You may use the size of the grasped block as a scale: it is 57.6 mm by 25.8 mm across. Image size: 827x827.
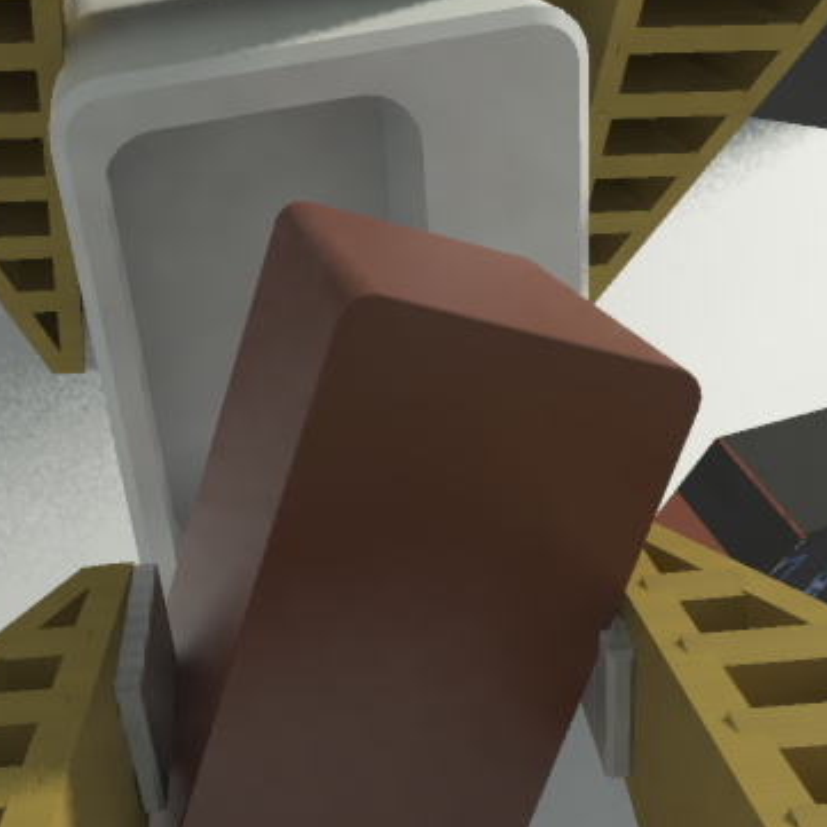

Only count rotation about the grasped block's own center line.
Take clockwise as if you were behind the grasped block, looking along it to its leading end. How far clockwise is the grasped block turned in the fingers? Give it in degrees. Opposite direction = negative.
+23
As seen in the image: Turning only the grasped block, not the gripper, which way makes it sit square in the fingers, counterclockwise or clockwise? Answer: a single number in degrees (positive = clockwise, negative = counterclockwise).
-23
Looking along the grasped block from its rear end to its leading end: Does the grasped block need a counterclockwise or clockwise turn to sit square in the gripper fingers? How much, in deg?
Counterclockwise, 23 degrees
